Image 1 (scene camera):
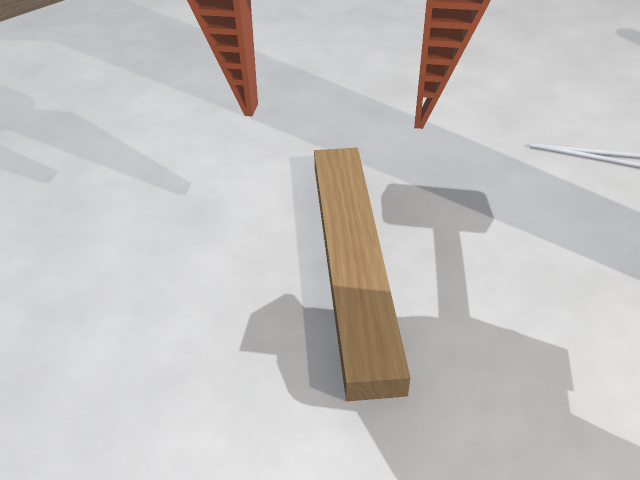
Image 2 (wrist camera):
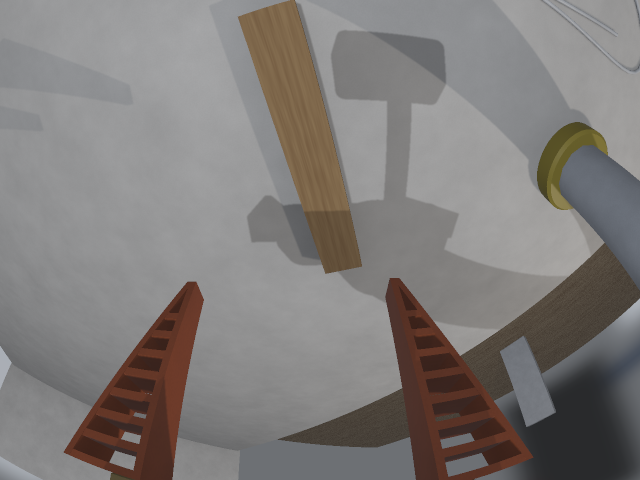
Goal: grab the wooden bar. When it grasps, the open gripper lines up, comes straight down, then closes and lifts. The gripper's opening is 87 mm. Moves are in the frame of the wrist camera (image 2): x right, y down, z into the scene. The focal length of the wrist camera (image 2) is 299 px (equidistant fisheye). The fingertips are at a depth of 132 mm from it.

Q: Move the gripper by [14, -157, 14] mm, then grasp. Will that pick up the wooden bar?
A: No

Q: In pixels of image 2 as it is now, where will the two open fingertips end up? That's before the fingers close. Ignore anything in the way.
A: [251, 21] and [392, 21]

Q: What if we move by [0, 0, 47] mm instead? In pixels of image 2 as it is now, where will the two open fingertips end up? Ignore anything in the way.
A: [228, 278] and [370, 275]

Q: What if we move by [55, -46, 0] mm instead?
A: [316, 189] and [488, 192]

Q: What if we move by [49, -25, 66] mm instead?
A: [308, 237] and [433, 235]

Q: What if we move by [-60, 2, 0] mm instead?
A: [105, 288] and [257, 293]
